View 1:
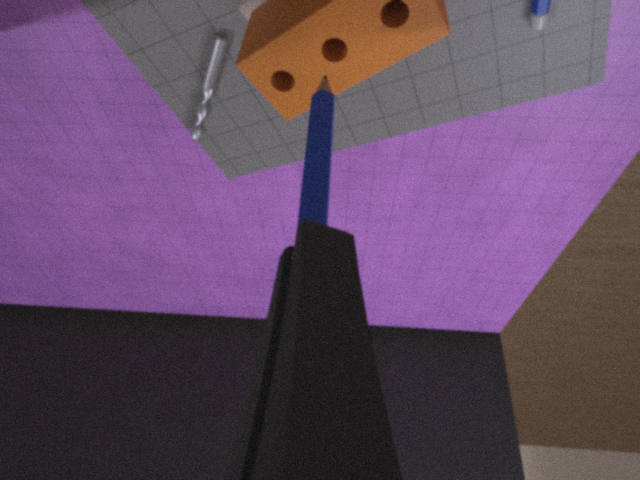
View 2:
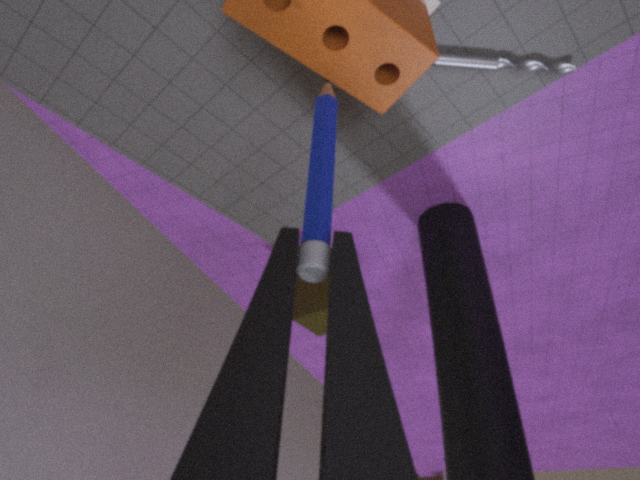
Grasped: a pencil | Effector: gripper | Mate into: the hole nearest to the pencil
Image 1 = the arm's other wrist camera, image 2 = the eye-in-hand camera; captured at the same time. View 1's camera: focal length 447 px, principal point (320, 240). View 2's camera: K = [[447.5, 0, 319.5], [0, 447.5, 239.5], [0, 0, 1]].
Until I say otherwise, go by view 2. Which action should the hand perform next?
Swing the pencil's tail end 2° right, pivoting on its leading end. Shift the pencil 3.4 mm right and 3.9 mm towards the camera. Then slide it straight in.
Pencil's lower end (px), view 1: (325, 75)
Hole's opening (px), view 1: (334, 50)
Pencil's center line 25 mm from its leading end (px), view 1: (322, 113)
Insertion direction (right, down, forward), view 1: [0.07, -0.81, 0.58]
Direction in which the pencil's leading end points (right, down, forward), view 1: [0.05, -0.80, 0.60]
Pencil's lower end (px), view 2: (328, 80)
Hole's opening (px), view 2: (335, 38)
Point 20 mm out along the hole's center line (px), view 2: (336, 63)
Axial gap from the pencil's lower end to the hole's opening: 26.1 mm
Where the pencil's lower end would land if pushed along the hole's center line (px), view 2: (328, 46)
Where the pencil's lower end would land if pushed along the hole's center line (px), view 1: (328, 41)
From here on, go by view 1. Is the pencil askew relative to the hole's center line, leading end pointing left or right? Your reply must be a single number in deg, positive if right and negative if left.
-1
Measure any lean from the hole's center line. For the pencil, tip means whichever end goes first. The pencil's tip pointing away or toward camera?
away
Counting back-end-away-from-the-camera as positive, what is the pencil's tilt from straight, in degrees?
-2 degrees
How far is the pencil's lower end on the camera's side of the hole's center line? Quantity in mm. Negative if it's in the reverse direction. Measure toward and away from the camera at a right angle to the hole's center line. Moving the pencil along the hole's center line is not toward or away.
4.2
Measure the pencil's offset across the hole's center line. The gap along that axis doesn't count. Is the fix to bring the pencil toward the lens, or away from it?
Away from the lens, 4.2 mm.
